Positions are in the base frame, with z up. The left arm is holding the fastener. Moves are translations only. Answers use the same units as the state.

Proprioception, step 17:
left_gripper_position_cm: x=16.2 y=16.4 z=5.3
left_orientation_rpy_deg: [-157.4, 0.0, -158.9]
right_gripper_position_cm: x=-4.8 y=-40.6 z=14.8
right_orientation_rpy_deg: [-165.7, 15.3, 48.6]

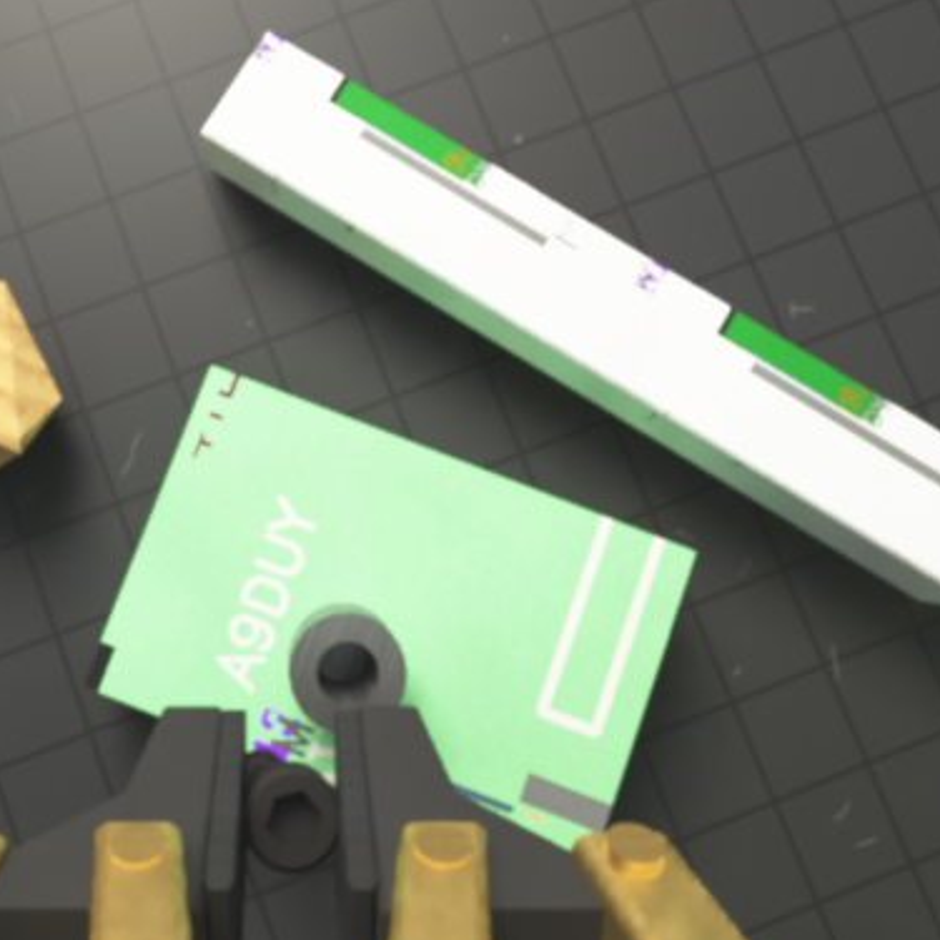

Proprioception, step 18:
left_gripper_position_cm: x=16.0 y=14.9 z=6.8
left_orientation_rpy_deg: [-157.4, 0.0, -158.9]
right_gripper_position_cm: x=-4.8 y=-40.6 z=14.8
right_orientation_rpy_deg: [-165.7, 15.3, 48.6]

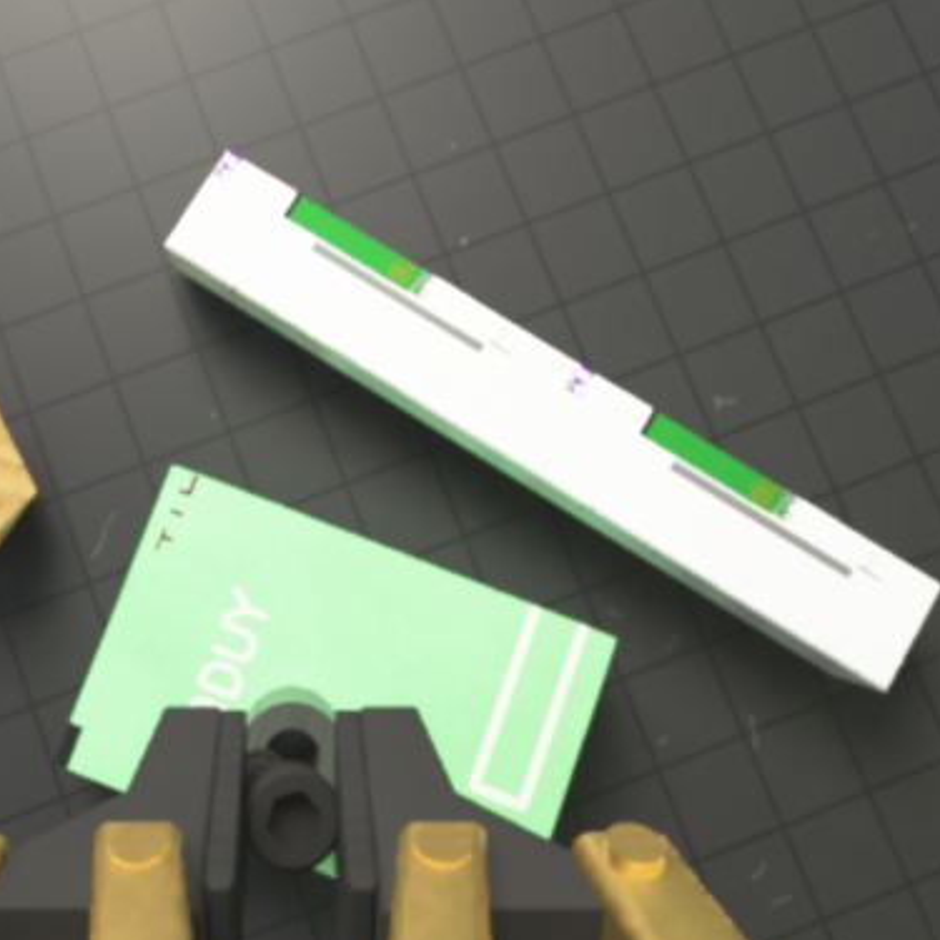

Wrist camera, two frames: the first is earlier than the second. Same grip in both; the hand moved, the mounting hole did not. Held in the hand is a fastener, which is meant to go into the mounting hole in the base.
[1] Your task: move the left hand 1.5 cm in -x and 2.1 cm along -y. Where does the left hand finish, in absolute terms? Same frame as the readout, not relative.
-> x=14.5 y=12.8 z=6.8
